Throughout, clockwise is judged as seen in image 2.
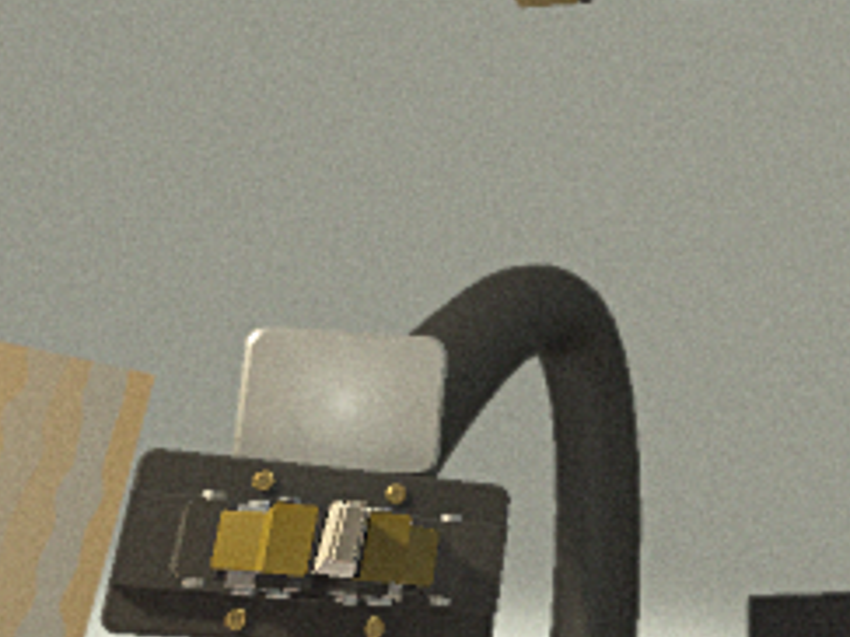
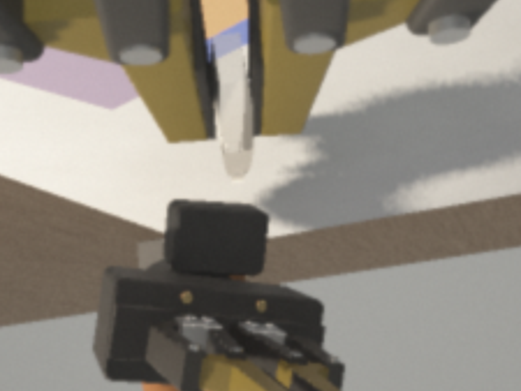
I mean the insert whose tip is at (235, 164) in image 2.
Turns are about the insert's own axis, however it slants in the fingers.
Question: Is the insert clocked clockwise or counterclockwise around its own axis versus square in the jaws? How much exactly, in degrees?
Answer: 5° counterclockwise
